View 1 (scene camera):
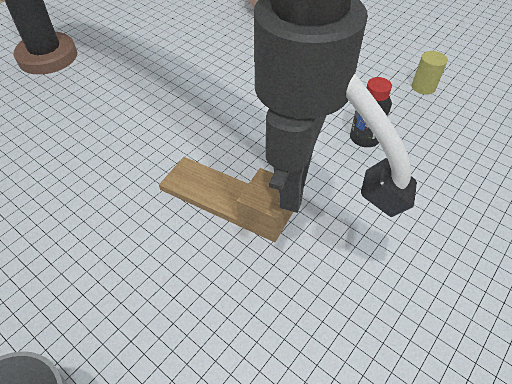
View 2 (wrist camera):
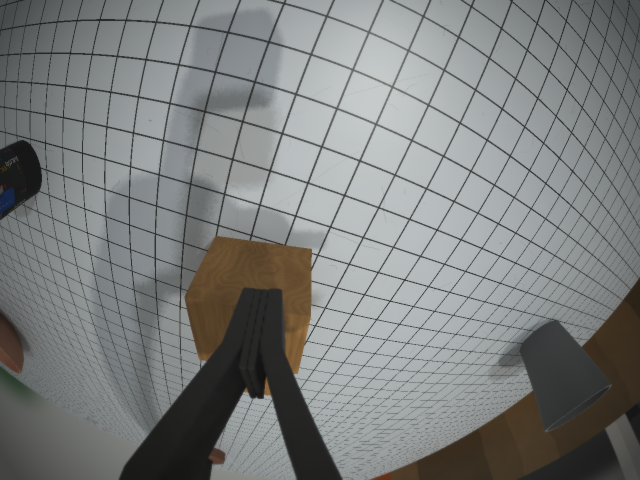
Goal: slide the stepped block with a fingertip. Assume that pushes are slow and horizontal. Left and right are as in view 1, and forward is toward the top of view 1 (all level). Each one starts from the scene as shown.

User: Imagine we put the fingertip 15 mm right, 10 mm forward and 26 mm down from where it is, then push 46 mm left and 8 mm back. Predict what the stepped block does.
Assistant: It slides, and turns clockwise by about 15° (seen from above).

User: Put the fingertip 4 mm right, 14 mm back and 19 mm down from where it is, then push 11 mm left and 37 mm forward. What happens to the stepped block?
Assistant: It slides, and turns counterclockwise by about 10° (seen from above).

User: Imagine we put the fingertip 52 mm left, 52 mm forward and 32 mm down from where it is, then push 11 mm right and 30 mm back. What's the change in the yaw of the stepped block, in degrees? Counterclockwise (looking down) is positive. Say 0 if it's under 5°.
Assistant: 0

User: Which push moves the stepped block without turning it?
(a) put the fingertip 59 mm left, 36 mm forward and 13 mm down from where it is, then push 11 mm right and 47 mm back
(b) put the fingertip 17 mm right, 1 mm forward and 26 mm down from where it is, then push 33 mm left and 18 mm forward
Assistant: (b)

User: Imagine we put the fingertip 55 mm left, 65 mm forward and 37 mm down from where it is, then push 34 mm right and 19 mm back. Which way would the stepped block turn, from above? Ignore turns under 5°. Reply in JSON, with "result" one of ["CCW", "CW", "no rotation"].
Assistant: {"result": "CW"}

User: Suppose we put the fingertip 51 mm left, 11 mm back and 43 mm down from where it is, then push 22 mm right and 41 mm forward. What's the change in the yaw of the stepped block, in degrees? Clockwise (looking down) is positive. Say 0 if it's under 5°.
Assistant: -24

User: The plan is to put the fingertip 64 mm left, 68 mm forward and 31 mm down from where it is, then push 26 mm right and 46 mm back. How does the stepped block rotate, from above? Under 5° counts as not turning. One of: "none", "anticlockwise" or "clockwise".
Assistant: none

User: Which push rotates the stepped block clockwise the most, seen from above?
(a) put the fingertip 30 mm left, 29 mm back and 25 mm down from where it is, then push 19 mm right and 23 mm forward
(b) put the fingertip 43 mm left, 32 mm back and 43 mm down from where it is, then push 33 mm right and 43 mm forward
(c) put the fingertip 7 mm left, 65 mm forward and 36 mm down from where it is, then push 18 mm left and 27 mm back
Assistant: (c)
